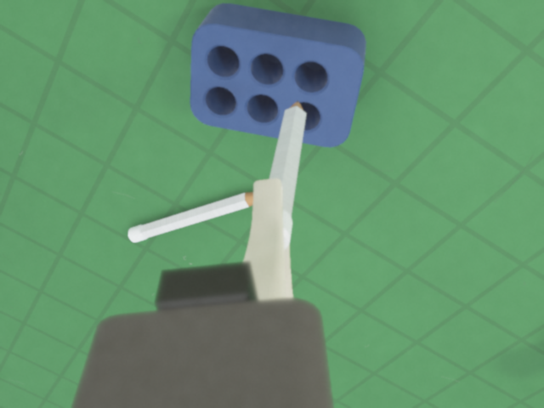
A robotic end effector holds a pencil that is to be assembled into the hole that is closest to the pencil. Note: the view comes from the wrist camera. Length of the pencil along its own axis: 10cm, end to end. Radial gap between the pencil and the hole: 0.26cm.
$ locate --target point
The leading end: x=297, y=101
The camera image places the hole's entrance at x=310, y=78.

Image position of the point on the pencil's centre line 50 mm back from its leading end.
x=287, y=156
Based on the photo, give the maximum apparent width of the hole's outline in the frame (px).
33 px
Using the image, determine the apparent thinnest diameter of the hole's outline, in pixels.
31 px
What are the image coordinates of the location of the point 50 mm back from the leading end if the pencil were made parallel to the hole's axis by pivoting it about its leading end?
x=278, y=169
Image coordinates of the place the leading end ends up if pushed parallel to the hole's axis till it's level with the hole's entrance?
x=304, y=78
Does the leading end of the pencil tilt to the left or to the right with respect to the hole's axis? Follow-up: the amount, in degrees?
Left, 2°
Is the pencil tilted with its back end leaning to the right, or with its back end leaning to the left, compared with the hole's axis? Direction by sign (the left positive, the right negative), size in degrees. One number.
-2
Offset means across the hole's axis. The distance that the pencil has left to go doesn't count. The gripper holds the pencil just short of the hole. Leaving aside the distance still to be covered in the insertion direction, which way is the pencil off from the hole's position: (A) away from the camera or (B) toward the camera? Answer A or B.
A
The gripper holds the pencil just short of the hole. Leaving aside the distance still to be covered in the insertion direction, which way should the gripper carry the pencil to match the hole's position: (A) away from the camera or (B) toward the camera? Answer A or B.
B
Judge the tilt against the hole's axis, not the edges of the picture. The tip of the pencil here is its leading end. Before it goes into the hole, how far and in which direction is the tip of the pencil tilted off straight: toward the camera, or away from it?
7° away from the camera
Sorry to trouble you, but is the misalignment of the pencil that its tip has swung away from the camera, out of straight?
Yes
